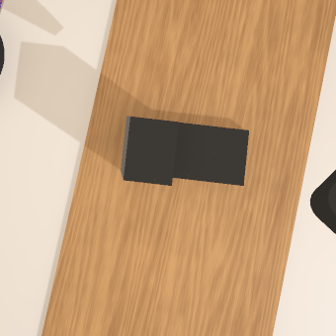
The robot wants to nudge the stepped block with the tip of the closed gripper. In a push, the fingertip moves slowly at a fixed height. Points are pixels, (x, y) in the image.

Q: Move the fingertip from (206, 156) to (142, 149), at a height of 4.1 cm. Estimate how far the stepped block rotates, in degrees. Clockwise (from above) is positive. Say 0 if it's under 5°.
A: 0
